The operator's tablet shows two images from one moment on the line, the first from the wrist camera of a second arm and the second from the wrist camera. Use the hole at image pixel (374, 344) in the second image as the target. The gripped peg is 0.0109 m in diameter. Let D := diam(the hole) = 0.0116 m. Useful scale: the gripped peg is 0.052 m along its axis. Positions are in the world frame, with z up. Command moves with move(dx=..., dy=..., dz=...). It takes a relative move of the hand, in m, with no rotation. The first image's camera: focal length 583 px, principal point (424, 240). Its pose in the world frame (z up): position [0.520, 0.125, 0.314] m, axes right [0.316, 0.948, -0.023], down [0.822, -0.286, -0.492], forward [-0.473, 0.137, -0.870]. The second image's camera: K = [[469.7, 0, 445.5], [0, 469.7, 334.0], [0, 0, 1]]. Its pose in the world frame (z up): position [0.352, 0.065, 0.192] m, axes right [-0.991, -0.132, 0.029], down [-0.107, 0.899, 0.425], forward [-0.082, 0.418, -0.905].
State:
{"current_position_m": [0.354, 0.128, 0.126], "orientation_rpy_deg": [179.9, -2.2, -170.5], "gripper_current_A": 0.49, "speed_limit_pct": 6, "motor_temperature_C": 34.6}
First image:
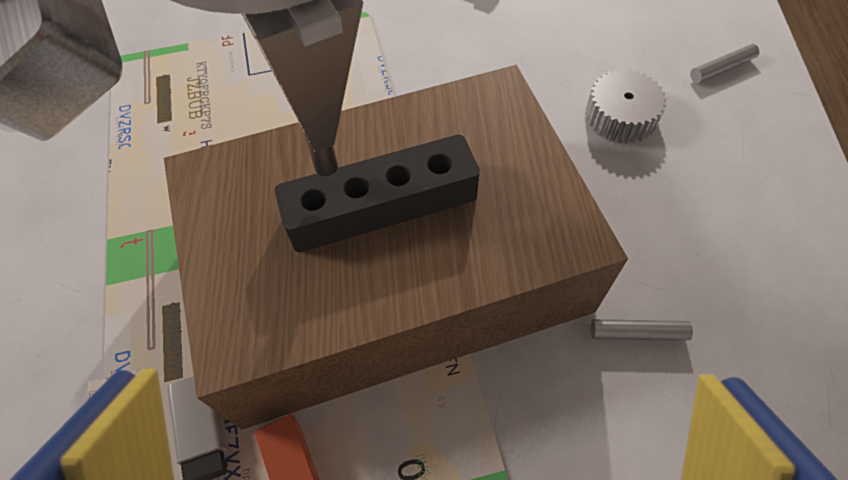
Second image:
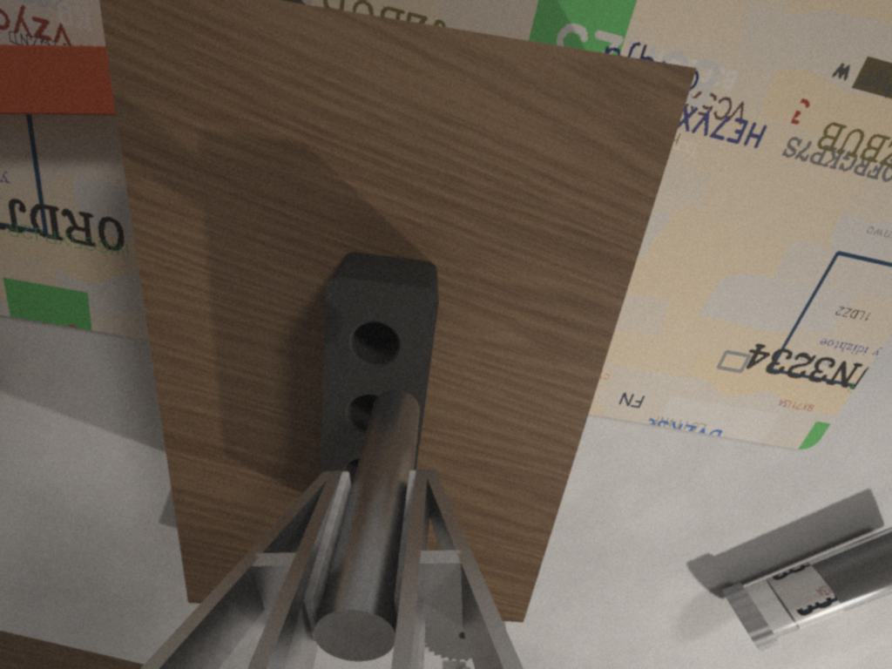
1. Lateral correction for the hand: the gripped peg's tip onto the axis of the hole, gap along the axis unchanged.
move(dx=0.007, dy=-0.010, dz=0.000)
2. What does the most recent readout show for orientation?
[179.9, -2.2, -170.5]
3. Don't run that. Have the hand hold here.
move(dx=0.000, dy=0.000, dz=0.000)
